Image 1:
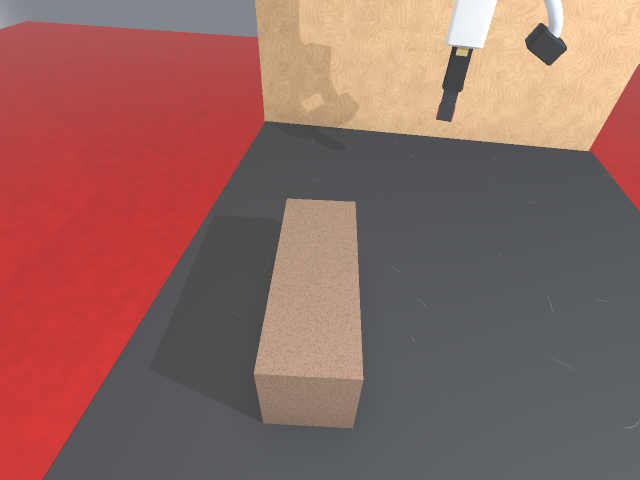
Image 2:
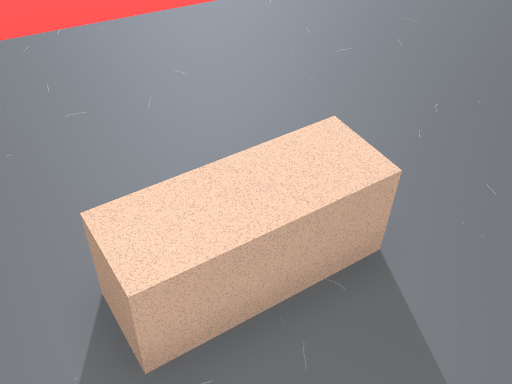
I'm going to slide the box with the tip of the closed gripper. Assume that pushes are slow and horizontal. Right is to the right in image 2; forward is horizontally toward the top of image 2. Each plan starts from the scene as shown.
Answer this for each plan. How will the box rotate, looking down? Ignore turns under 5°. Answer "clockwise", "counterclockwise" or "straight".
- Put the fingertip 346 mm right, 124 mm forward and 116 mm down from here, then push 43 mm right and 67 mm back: clockwise
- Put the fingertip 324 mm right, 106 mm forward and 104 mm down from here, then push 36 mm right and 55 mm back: clockwise
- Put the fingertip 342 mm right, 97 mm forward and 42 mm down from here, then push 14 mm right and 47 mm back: clockwise
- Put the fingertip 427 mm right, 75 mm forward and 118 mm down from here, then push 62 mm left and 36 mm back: straight
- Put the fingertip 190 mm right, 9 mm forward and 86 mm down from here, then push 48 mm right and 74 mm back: counterclockwise
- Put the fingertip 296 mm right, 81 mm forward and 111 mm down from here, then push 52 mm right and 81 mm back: clockwise
